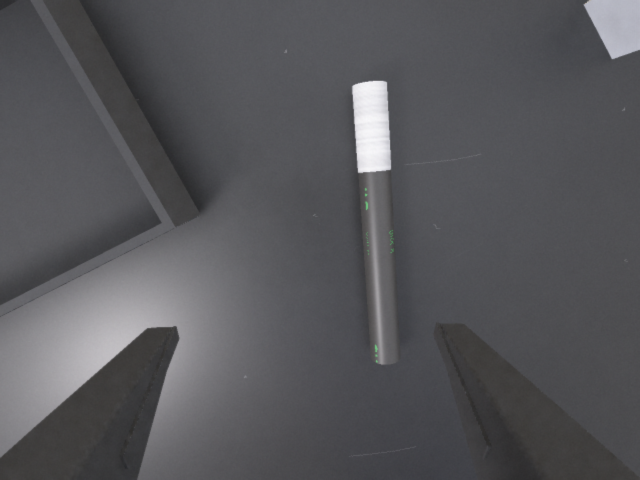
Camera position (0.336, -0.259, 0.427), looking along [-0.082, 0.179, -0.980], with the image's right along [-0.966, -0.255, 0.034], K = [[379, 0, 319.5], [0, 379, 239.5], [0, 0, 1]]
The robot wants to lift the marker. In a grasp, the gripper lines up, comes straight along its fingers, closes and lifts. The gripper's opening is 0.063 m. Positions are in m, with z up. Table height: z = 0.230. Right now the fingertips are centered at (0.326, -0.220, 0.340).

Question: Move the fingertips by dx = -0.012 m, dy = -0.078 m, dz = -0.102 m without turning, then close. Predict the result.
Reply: It's held firmly, and lifts cleanly.

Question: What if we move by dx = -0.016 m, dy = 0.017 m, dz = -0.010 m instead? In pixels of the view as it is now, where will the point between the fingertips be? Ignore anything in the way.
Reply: (348, 384)
